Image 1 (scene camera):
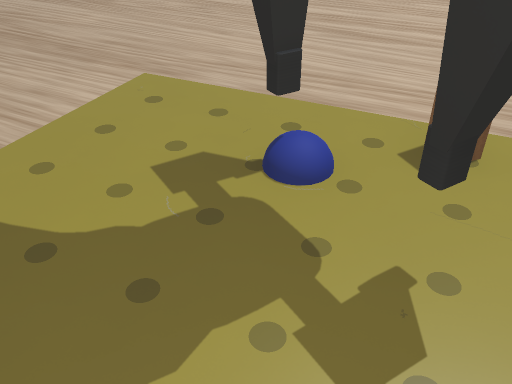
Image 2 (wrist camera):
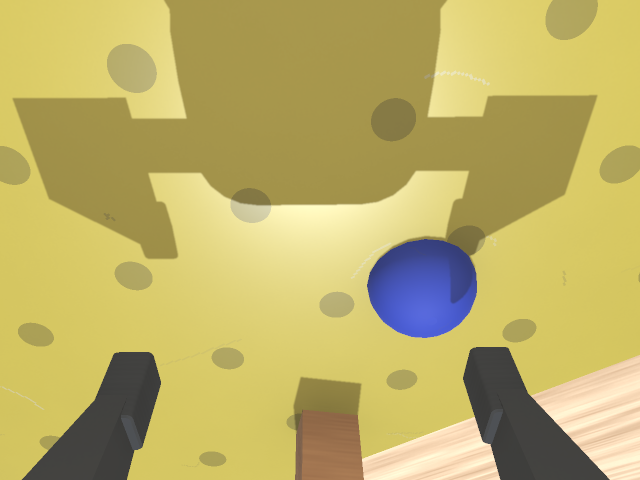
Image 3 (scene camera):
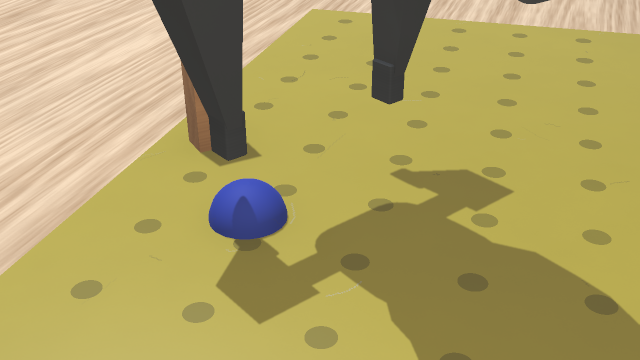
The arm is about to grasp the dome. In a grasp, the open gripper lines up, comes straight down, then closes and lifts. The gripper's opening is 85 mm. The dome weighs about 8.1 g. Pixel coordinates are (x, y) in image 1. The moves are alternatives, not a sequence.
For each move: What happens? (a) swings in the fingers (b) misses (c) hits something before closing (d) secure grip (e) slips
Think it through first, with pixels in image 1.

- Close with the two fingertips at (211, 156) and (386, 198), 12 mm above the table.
Way in: clear.
Between the pads: nothing. They close 9 mm to the side of it.
Answer: b

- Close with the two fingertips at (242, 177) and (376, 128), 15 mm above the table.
Way in: clear.
The fingers overlap it by 3 mm from their tips.
They meet a corner or a slope.
That's too steep for friction to hold.
Answer: e
